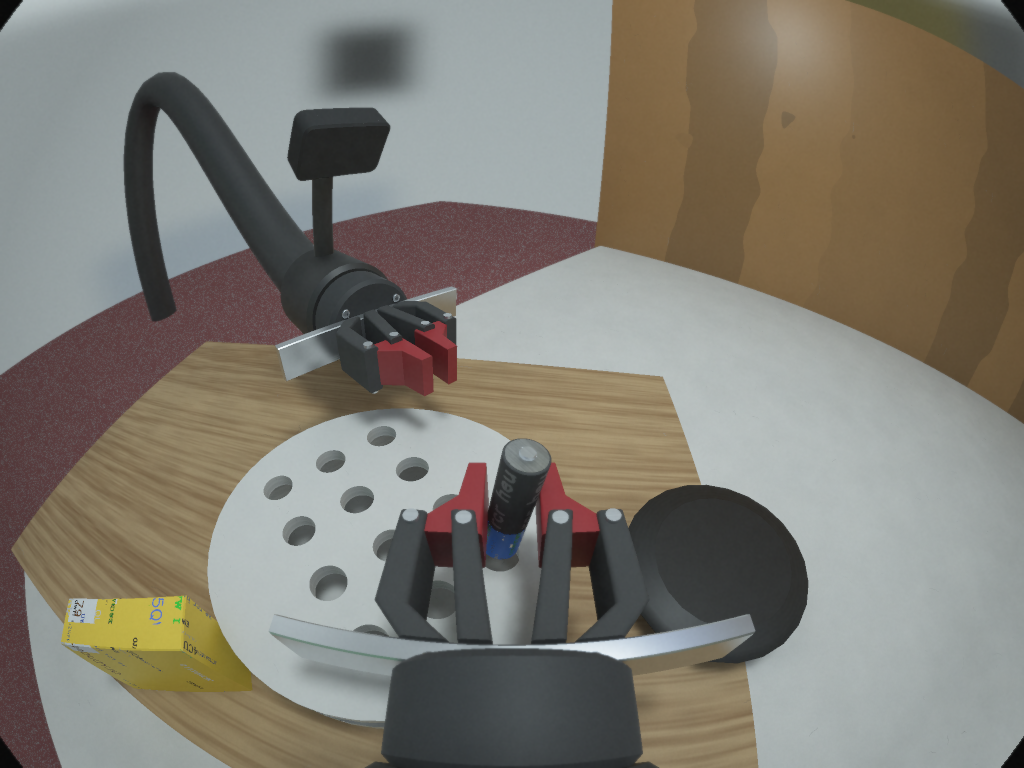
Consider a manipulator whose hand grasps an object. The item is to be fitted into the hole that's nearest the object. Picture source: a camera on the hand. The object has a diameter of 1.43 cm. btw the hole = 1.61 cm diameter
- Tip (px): (499, 543)
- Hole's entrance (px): (499, 554)
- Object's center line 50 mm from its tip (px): (527, 455)
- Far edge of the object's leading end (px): (500, 527)
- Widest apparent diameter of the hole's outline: 41 px
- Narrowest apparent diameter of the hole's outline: 34 px
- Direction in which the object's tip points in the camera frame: [-0.18, 0.79, 0.58]
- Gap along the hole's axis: 8.0 mm
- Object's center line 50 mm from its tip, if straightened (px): (502, 448)
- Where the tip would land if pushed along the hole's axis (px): (499, 554)
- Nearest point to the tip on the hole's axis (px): (499, 543)
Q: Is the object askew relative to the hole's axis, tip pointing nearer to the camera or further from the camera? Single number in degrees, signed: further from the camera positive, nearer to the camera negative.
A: 2
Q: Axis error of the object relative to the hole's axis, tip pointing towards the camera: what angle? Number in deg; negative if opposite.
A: -2
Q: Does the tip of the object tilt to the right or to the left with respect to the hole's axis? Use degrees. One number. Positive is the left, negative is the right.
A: 8
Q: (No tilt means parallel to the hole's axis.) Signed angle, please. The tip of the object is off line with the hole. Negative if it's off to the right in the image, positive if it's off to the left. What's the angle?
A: 8°
